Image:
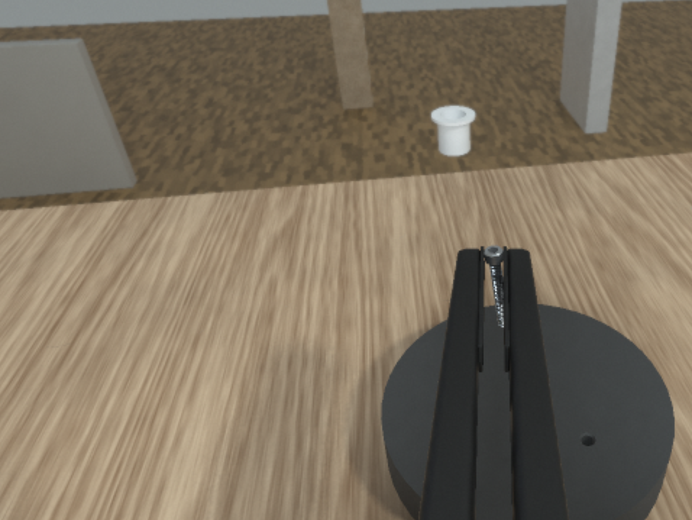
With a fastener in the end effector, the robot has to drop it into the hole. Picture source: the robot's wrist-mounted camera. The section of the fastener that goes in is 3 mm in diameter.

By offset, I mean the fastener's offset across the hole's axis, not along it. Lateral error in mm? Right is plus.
-26 mm
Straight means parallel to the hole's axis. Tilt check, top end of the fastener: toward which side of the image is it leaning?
Left
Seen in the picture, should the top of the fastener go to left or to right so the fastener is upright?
right
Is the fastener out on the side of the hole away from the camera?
Yes
